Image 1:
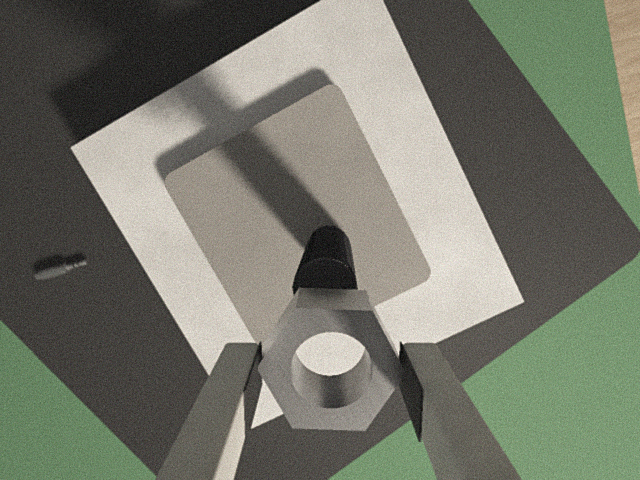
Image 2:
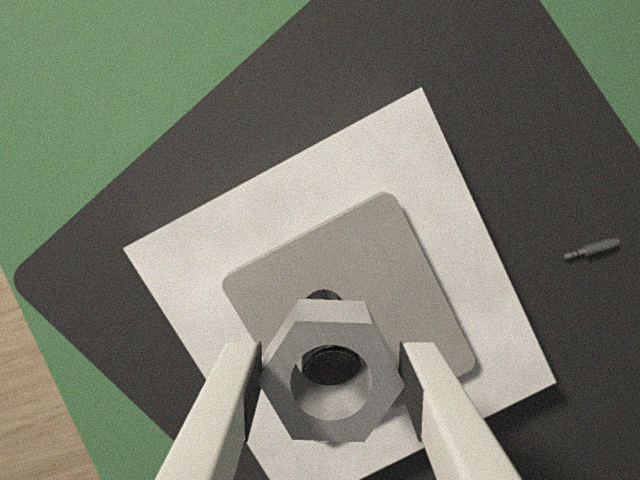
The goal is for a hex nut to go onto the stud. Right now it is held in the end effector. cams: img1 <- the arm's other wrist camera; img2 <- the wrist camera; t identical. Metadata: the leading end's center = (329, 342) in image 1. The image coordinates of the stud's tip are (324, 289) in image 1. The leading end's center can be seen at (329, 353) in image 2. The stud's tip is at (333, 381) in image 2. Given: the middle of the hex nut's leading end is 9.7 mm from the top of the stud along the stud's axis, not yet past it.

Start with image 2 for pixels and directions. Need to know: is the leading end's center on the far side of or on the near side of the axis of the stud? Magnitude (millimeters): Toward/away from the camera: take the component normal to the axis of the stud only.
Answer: 16.0 mm to the near side
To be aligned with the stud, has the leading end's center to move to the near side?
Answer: no
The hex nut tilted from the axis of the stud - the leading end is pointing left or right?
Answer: right
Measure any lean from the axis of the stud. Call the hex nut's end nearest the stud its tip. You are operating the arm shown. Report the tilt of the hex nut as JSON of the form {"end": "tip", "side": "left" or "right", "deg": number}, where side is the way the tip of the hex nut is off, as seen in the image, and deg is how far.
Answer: {"end": "tip", "side": "right", "deg": 2}
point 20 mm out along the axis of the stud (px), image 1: (323, 308)
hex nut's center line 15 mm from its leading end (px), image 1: (331, 362)
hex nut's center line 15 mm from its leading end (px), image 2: (330, 374)
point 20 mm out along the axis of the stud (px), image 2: (337, 411)
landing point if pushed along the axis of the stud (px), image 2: (327, 341)
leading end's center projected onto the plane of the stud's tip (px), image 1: (330, 331)
